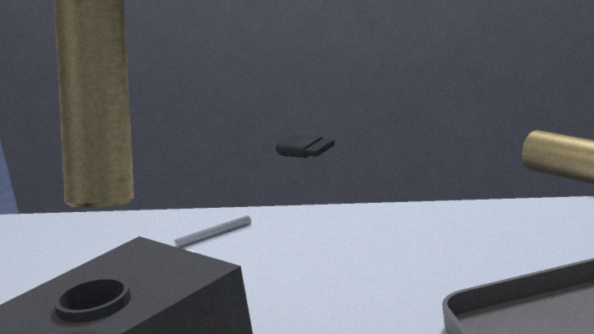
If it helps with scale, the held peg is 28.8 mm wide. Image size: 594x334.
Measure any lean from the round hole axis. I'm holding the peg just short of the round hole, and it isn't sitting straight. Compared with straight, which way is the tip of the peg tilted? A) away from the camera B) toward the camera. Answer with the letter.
B
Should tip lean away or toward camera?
away
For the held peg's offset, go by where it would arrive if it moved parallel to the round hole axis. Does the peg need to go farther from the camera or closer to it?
Farther from the camera, by 13 mm.
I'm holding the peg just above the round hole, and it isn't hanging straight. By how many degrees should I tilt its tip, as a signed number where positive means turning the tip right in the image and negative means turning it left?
10°
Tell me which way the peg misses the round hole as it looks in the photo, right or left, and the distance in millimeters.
Right, 12 millimeters
